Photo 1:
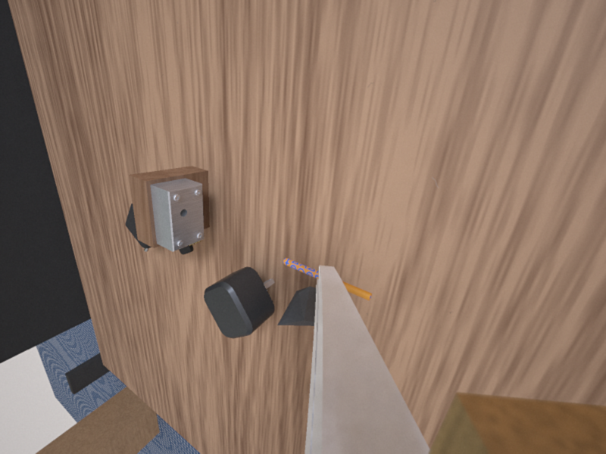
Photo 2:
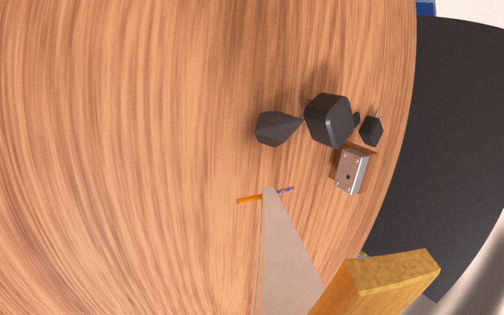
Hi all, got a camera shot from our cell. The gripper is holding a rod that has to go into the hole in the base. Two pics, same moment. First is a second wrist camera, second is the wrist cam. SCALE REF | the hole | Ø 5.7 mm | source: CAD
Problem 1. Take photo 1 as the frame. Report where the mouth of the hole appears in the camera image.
[183, 213]
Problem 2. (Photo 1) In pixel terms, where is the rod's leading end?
[283, 260]
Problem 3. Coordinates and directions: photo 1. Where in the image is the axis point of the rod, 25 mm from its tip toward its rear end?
[320, 276]
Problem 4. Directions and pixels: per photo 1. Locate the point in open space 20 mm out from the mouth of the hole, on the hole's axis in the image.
[202, 220]
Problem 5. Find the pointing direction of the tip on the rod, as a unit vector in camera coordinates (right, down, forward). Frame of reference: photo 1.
[-0.85, -0.29, 0.44]
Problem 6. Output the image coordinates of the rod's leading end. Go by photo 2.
[294, 188]
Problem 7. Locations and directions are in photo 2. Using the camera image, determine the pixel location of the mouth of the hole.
[348, 176]
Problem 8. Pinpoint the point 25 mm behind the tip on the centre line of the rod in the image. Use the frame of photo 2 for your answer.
[270, 194]
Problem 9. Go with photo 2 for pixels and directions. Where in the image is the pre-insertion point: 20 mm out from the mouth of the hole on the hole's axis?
[338, 179]
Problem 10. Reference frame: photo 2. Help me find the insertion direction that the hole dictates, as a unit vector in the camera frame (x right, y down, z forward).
[0.85, -0.09, 0.52]
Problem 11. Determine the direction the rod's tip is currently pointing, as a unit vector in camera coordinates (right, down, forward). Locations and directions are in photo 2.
[0.85, -0.09, 0.52]
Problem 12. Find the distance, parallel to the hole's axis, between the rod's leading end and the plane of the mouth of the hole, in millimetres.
88.8 mm
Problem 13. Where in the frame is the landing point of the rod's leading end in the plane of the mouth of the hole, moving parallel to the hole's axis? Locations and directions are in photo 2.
[348, 173]
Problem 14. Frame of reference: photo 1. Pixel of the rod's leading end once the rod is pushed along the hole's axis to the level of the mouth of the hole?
[184, 218]
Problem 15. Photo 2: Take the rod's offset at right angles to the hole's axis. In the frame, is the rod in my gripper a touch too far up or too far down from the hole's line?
up
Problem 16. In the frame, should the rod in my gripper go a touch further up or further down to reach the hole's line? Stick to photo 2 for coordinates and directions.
down
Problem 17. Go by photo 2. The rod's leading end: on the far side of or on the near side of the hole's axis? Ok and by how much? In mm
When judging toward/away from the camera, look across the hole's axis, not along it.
near side, 2.5 mm
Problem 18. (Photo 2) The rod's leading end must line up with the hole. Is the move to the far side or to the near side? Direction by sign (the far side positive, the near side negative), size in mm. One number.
2.5
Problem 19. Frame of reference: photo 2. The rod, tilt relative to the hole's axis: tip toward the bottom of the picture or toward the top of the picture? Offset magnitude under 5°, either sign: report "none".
none
